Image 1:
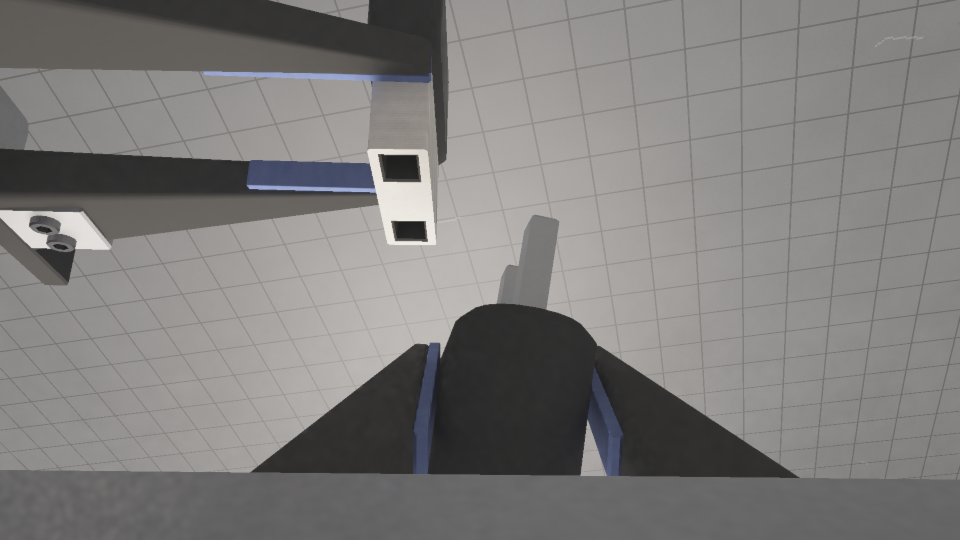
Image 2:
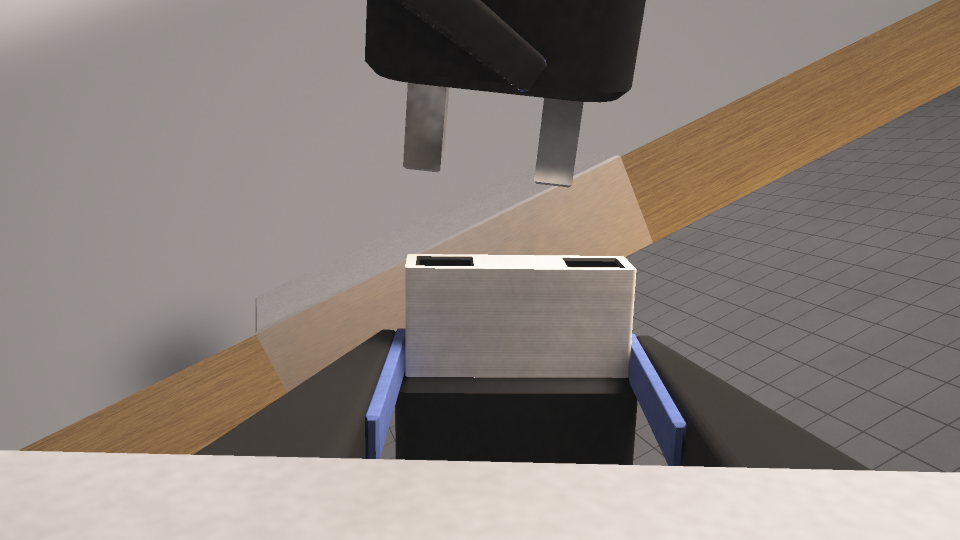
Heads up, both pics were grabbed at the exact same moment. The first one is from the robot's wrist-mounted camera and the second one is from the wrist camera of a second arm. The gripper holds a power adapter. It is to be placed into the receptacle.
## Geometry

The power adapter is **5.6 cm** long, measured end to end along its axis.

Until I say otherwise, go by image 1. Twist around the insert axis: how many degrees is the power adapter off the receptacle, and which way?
7°, clockwise
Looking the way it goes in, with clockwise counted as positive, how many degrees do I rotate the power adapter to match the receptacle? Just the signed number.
-7
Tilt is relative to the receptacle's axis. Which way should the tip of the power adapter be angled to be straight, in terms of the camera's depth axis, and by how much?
Away from the camera, 4°
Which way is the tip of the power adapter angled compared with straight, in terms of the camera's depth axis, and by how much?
Toward the camera, 4°
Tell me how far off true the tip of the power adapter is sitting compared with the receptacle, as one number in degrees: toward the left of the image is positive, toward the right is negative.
-9°
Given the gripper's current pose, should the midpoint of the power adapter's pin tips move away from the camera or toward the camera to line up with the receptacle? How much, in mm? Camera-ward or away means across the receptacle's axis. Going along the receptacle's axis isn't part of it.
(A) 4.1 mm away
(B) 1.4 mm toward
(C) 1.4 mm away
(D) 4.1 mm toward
A
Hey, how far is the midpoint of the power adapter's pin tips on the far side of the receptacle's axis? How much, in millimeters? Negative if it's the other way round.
-4.1
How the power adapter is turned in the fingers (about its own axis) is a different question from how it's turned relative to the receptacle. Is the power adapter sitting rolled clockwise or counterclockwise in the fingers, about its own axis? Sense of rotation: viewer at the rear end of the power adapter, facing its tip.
Clockwise
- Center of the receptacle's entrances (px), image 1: (405, 202)
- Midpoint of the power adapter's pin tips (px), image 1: (527, 249)
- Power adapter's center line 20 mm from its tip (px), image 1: (508, 371)
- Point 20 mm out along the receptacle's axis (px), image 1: (399, 314)
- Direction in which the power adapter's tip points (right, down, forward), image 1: [0.17, -0.93, 0.34]
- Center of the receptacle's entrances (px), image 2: (519, 261)
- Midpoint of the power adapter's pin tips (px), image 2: (487, 175)
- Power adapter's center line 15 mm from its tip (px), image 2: (496, 86)
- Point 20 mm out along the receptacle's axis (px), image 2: (523, 125)
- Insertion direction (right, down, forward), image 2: [-0.02, 0.97, 0.24]
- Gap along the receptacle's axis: 10.2 mm
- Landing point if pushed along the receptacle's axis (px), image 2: (486, 234)
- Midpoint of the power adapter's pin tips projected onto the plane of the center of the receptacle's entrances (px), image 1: (526, 192)
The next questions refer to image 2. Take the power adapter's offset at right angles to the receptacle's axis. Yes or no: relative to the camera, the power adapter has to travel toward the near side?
Yes
